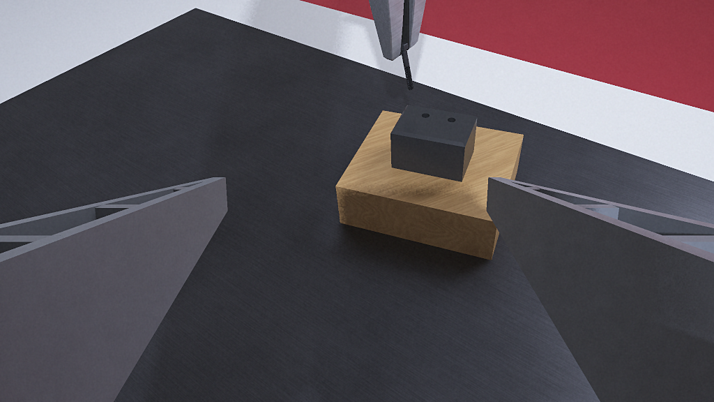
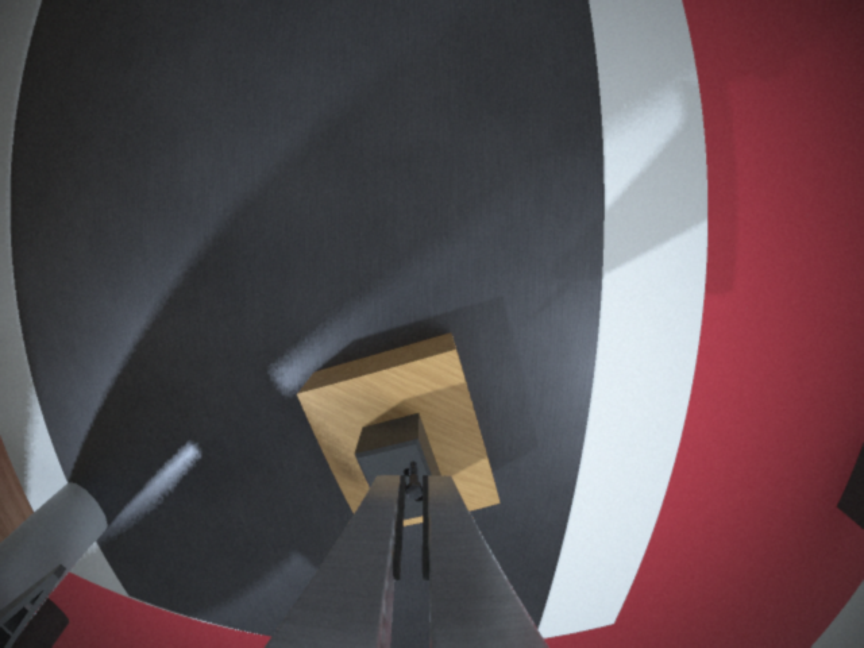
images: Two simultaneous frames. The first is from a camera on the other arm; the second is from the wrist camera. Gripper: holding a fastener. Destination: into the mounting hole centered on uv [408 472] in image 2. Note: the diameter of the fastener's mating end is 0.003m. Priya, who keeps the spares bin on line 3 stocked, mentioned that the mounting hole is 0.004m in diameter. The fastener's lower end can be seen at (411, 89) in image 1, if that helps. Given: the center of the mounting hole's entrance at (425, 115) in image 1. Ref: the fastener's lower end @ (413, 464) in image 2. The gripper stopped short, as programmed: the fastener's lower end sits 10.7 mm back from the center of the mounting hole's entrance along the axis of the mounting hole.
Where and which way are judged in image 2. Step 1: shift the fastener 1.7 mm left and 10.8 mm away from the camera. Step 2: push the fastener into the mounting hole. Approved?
No. Tilt the fastener's rear end 14 degrees away from the camera, pivoting on its tip. Then make that move, and push it straight in.
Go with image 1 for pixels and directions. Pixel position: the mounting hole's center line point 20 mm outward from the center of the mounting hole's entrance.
(426, 81)
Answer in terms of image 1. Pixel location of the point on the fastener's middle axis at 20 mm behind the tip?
(403, 51)
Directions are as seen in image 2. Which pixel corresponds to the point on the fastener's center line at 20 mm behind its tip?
(414, 487)
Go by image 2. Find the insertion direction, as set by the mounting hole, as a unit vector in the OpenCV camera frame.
[-0.02, -0.23, 0.97]
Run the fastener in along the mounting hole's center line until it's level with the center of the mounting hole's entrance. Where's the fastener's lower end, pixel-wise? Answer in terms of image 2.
(413, 449)
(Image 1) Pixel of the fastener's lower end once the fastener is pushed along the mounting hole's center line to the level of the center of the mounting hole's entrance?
(410, 106)
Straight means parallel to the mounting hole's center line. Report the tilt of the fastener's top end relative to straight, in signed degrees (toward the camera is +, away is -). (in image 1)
-10°
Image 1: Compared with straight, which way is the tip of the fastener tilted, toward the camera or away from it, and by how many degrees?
Toward the camera, 10°
